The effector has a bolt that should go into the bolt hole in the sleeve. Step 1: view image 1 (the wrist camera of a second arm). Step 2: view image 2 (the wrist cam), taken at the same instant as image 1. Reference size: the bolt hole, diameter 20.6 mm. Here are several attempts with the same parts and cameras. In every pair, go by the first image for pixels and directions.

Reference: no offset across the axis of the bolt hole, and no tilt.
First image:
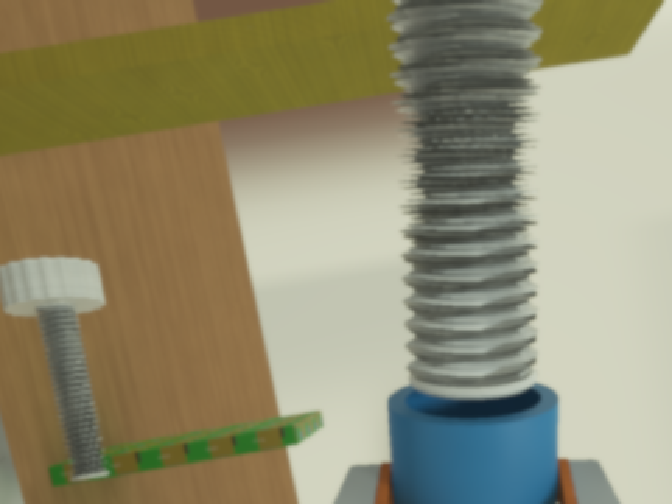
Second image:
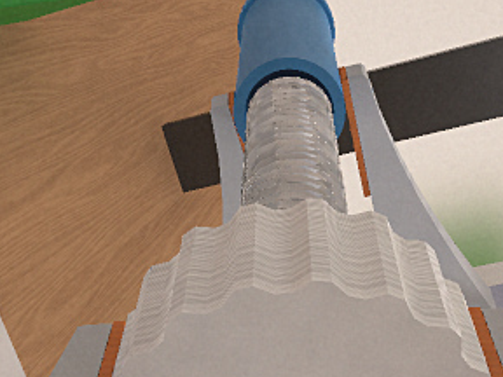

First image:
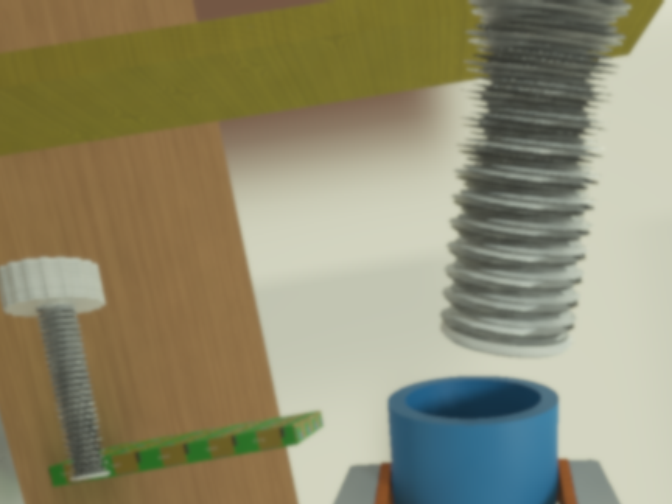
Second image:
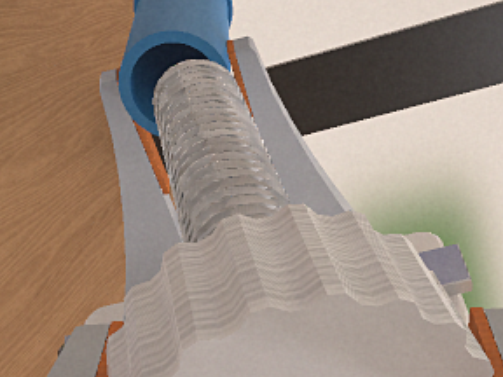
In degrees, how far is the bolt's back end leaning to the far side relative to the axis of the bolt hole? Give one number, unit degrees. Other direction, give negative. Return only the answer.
-4
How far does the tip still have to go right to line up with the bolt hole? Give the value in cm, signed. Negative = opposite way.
-0.49
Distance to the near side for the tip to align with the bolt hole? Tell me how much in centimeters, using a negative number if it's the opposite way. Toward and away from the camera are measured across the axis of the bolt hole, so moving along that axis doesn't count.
-0.09
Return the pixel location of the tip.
(505, 338)
